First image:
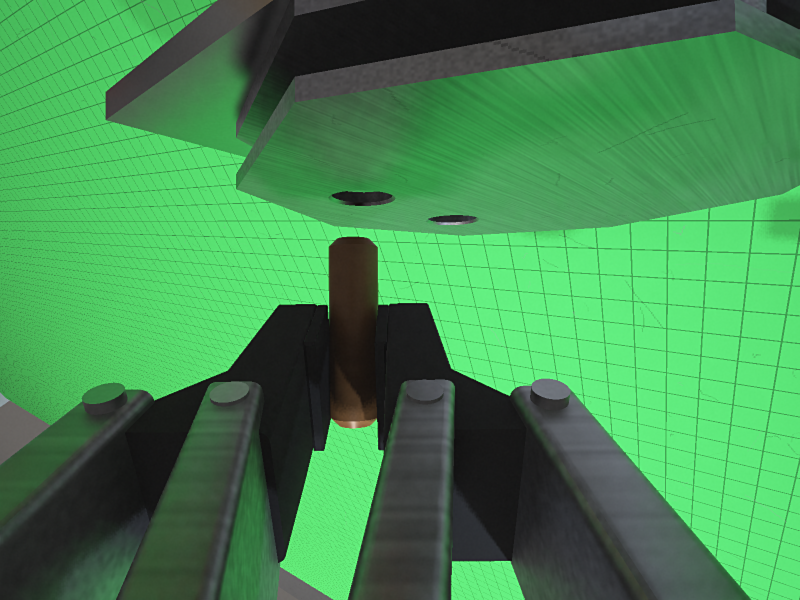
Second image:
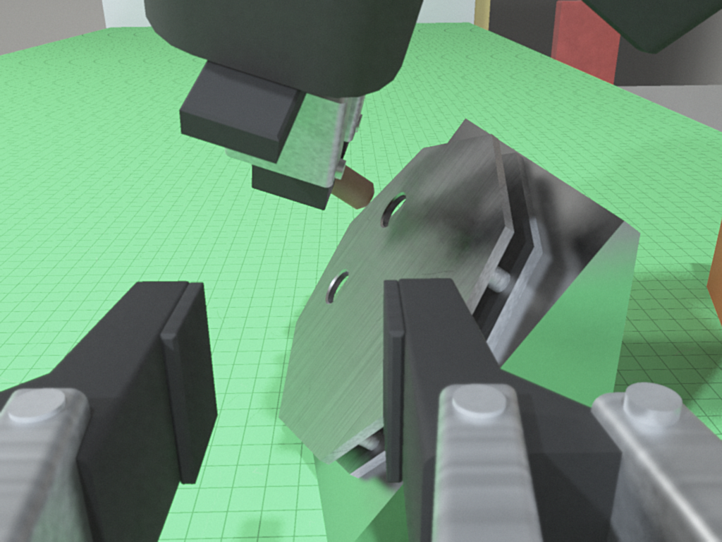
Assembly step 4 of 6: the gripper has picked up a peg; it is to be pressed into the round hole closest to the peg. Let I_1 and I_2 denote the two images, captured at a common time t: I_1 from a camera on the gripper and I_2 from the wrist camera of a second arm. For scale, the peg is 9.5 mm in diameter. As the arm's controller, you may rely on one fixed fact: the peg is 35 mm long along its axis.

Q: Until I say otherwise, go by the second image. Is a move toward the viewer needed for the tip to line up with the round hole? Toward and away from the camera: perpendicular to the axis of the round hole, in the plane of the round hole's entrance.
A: yes
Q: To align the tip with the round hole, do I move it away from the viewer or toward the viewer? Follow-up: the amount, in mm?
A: 4.6 mm toward
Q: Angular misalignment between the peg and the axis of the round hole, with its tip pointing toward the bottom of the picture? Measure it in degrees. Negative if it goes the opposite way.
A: 0
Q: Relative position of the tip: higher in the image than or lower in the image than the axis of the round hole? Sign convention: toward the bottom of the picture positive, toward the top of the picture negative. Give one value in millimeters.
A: 1.2
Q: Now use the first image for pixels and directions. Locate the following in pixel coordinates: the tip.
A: (353, 239)
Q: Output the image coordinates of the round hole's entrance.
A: (362, 198)
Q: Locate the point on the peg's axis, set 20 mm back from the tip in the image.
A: (354, 343)
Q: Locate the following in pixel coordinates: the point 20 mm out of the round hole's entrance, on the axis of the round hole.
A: (363, 307)
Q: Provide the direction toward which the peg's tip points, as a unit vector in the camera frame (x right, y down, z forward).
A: [-0.01, -1.00, 0.02]
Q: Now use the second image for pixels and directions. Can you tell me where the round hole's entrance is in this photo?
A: (392, 210)
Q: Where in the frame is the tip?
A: (368, 198)
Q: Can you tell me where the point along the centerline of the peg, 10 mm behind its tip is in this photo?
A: (341, 181)
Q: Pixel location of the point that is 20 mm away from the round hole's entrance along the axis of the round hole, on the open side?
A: (338, 174)
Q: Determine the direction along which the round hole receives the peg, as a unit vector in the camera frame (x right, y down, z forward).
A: [0.80, 0.48, 0.36]
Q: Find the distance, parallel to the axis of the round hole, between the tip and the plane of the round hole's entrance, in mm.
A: 6.8 mm
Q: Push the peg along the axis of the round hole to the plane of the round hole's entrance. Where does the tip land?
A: (386, 210)
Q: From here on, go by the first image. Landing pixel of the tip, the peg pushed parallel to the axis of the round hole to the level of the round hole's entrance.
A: (352, 204)
